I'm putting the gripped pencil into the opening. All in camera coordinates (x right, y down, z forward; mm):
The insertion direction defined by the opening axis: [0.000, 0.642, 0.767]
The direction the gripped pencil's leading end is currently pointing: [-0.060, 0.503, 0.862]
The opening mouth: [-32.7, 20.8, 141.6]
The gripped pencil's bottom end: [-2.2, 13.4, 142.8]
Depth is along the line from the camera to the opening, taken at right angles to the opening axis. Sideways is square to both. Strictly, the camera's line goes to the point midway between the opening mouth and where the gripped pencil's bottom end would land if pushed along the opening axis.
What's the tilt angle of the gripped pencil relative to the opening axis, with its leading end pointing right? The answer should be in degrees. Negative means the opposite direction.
-1
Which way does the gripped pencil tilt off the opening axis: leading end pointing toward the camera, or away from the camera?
Away
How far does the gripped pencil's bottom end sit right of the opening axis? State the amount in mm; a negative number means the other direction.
+31
